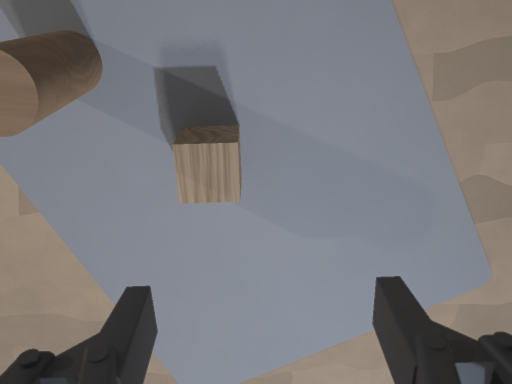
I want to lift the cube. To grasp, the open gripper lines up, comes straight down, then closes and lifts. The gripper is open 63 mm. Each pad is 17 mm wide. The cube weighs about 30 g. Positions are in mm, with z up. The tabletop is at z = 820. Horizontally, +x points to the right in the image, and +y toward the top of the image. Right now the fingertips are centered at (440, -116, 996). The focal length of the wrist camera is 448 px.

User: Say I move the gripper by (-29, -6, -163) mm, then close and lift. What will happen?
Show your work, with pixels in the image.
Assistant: Open fingertips: (159, 150) and (260, 146)
Their height above the table: 14 mm
Way in: clear.
The fingers overlap it by 23 mm from their tips.
Width at the pads: 37 mm
Once gripped, the pads press on it head-on.
Weight: about 30 g
Center of mass: (210, 162), 8 mm horizontally from the middle of where it's gripped
The pads can hold that.
Answer: It's held firmly, and lifts cleanly.
